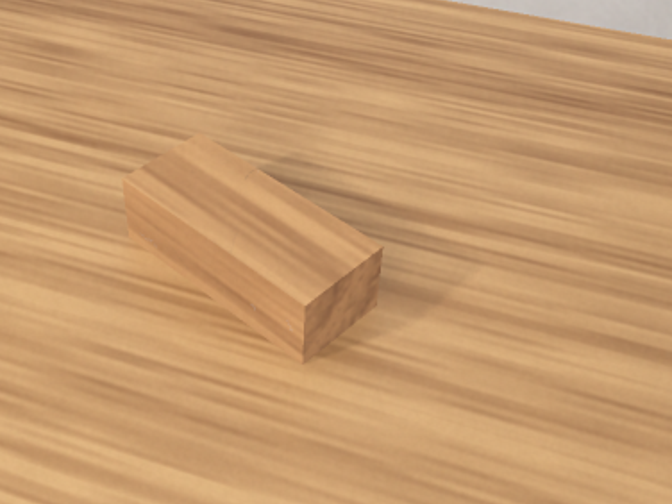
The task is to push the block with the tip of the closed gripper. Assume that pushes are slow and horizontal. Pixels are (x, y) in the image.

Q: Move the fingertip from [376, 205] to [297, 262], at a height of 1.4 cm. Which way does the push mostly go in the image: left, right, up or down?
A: left

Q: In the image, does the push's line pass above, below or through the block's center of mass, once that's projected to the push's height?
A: Below it

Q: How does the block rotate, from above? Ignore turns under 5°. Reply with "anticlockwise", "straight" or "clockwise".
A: clockwise
